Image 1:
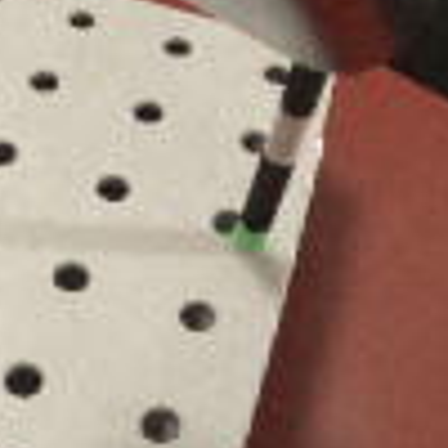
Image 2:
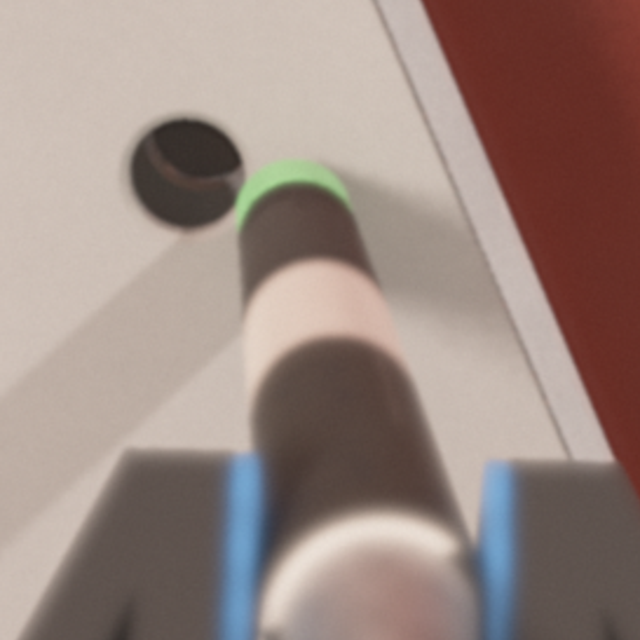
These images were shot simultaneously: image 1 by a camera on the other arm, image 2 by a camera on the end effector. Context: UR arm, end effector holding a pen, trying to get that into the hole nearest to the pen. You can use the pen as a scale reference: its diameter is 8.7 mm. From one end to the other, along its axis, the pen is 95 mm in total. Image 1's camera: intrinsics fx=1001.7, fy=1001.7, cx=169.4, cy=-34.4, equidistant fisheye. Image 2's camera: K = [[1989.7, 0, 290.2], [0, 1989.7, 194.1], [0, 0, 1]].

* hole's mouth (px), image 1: (229, 222)
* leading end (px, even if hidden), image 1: (247, 242)
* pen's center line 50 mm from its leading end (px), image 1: (295, 112)
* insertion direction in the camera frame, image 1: [-0.12, 0.81, 0.57]
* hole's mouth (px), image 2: (186, 177)
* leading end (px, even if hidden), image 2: (292, 212)
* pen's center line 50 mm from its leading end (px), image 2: (332, 403)
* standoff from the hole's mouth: 0.03 cm
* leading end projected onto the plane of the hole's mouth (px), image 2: (292, 211)
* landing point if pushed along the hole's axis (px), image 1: (247, 243)
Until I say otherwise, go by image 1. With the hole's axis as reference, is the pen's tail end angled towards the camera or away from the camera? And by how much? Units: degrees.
towards, 1°
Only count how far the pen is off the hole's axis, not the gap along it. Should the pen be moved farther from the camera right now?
Yes
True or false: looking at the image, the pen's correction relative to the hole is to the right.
False
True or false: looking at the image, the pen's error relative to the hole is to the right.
True
